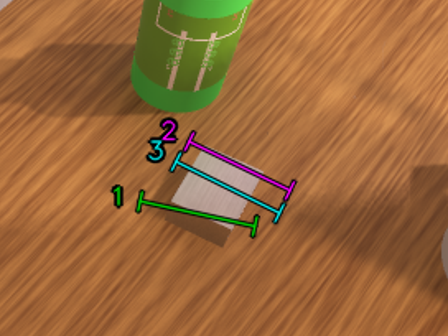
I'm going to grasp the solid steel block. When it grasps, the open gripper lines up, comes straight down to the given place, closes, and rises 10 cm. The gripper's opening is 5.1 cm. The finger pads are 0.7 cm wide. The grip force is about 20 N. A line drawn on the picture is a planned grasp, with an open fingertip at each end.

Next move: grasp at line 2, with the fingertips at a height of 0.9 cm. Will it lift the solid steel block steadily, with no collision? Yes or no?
No
